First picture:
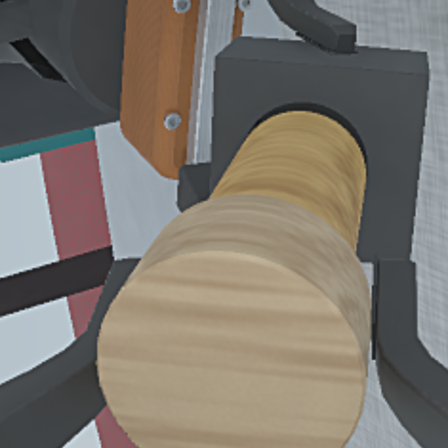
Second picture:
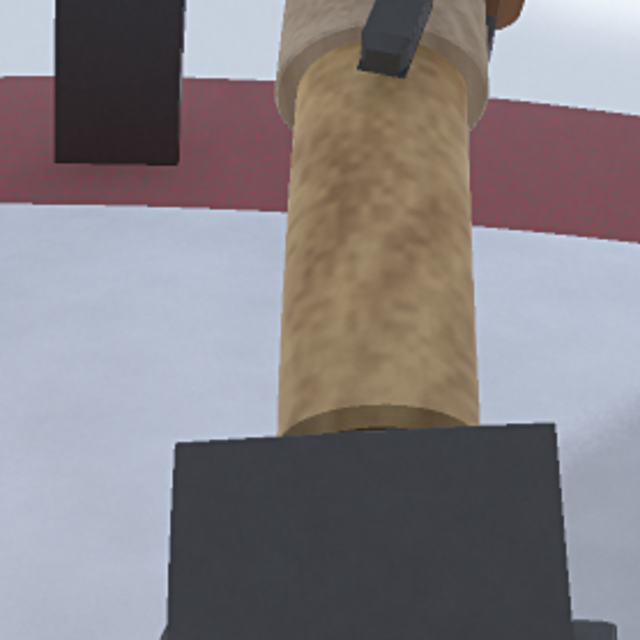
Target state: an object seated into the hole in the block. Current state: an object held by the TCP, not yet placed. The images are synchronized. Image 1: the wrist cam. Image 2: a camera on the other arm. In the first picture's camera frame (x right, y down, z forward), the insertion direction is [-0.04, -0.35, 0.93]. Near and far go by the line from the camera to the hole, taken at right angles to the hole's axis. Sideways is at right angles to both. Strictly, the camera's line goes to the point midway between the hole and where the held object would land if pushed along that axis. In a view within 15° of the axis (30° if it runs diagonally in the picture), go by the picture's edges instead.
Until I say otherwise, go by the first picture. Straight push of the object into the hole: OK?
Yes. It's lined up and straight, so push it straight in.
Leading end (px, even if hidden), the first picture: (302, 172)
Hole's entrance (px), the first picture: (303, 164)
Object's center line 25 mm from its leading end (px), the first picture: (286, 213)
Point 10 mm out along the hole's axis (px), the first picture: (298, 179)
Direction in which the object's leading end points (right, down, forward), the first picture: [-0.04, -0.35, 0.93]
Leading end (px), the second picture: (379, 464)
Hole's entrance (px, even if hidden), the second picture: (378, 497)
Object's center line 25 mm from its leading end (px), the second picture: (378, 298)
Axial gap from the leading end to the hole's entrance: 5 mm
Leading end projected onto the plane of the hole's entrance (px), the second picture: (379, 498)
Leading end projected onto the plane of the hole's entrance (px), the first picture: (304, 165)
